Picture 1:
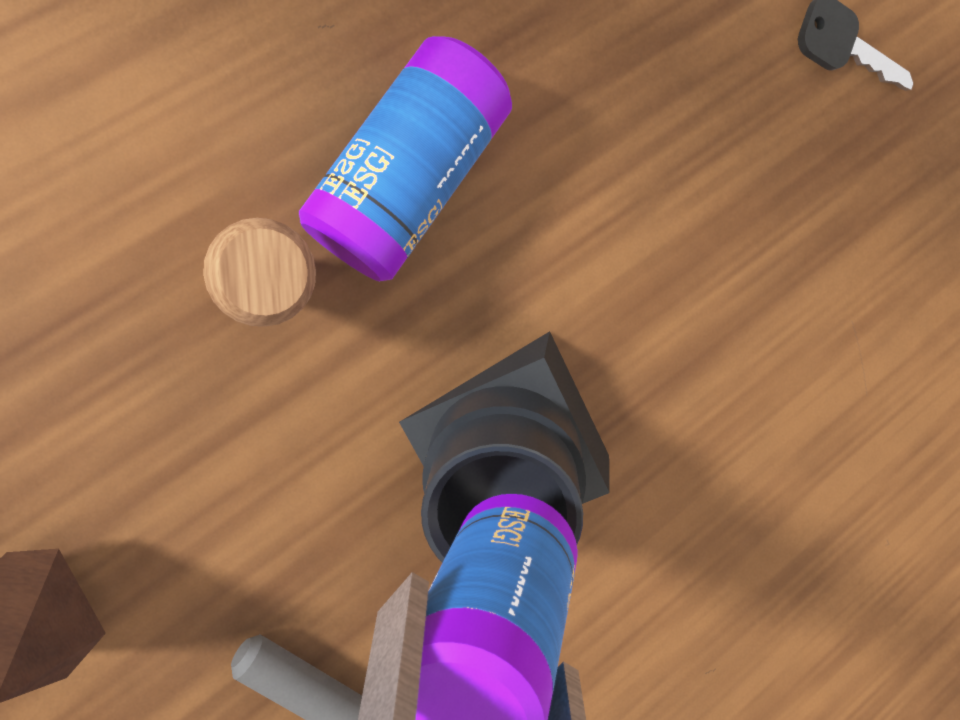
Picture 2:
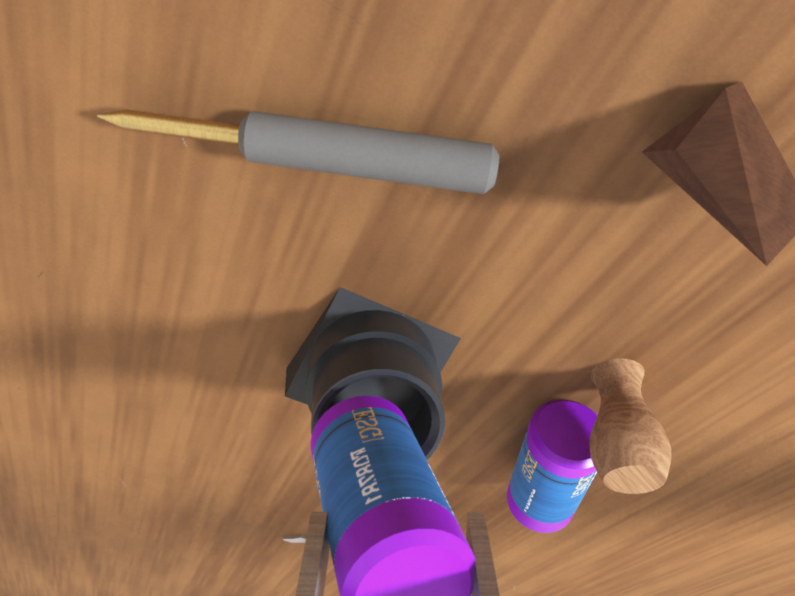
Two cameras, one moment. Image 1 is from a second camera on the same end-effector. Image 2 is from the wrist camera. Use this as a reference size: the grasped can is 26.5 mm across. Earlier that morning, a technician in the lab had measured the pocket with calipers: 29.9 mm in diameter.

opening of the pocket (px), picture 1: [501, 519]
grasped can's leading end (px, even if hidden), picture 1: [518, 544]
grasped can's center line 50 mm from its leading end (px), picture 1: [465, 702]
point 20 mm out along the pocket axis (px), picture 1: [498, 569]
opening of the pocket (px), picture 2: [378, 428]
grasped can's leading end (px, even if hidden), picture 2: [359, 436]
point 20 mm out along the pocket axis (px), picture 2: [384, 477]
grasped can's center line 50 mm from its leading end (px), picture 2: [406, 575]
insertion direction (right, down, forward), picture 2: [-0.09, -0.41, 0.91]
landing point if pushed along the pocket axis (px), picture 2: [358, 427]
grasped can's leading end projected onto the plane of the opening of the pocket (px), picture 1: [519, 534]

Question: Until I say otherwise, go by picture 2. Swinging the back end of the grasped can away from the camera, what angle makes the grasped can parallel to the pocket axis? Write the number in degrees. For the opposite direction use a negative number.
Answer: 4

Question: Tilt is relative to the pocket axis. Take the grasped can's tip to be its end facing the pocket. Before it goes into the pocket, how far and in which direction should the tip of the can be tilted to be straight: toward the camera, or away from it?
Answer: 4° toward the camera

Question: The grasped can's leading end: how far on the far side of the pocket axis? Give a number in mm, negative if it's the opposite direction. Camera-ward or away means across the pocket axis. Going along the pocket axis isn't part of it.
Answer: -0.9

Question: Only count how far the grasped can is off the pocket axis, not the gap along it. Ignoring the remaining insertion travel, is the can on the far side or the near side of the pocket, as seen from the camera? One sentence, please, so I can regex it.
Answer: It is on the near side.

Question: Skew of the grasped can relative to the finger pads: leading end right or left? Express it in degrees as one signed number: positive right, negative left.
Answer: -14

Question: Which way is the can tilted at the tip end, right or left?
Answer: Left

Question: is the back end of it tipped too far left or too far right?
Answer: right

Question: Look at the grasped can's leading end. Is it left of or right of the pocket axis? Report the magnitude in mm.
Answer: left, 5.4 mm

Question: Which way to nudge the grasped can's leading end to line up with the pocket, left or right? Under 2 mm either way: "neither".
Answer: right
